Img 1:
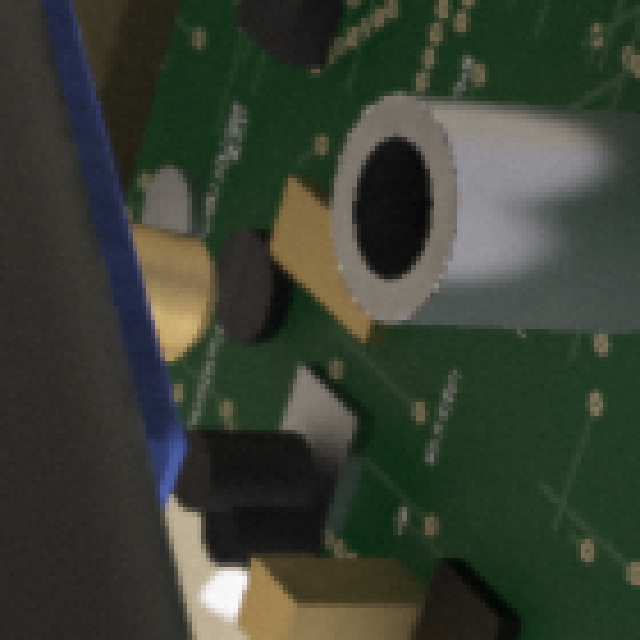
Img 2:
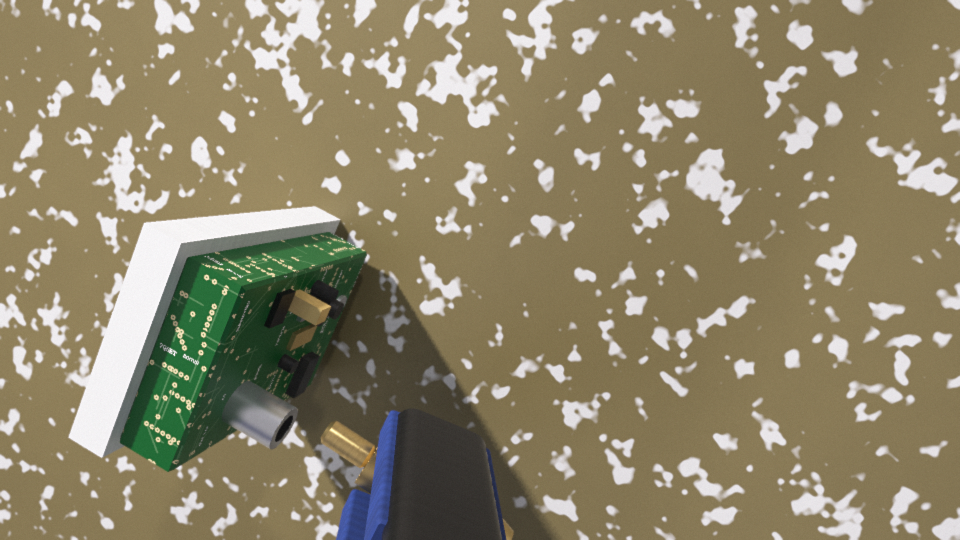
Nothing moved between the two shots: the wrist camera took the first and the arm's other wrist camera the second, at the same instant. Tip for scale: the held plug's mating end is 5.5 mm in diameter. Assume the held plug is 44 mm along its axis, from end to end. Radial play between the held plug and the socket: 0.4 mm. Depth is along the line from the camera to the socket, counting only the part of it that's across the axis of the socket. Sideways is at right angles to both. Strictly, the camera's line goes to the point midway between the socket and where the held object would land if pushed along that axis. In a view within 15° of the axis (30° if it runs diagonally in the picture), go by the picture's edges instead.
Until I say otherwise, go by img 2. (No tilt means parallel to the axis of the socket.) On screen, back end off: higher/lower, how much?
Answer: Lower, 3°
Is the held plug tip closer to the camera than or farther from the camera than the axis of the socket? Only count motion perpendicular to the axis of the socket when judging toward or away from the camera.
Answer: Closer
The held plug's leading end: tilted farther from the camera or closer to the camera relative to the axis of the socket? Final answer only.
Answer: Closer
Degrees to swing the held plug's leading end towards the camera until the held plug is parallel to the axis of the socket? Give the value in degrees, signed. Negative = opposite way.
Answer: -10
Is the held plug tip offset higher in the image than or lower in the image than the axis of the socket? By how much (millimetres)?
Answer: Higher, 4.0 mm
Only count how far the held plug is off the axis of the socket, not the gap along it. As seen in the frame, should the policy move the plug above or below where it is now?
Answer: Below
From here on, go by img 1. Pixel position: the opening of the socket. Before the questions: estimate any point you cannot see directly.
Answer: (393, 208)
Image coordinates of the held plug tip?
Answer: (194, 302)
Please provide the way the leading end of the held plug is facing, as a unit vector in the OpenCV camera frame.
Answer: [0.92, 0.23, 0.30]
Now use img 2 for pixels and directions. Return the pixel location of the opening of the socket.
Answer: (284, 428)
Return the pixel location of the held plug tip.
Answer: (326, 429)
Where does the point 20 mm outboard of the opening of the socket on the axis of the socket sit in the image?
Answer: (364, 475)
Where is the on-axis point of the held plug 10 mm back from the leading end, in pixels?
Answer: (366, 456)
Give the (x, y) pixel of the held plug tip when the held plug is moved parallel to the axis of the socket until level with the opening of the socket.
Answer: (291, 409)
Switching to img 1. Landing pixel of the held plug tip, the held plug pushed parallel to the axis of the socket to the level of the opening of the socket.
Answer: (366, 311)
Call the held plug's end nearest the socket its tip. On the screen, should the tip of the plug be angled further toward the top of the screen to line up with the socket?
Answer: Yes
